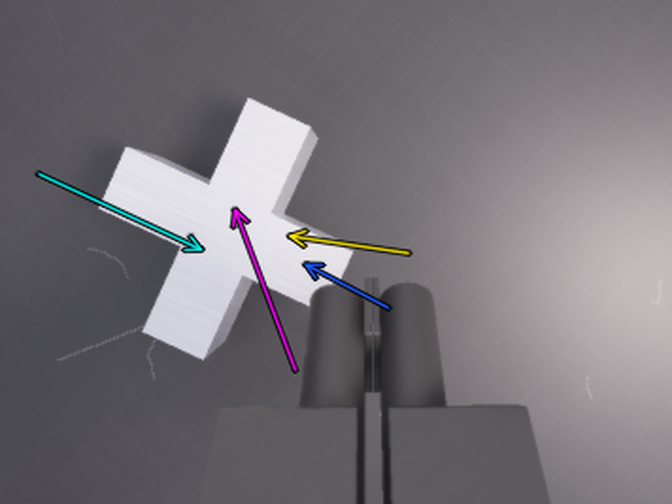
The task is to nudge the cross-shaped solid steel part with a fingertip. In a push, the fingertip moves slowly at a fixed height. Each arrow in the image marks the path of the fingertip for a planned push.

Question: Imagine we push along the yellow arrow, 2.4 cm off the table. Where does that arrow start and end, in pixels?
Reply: From (409, 253) to (290, 236)

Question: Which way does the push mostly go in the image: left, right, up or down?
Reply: left

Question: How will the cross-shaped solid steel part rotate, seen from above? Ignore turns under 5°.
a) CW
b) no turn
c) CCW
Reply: b
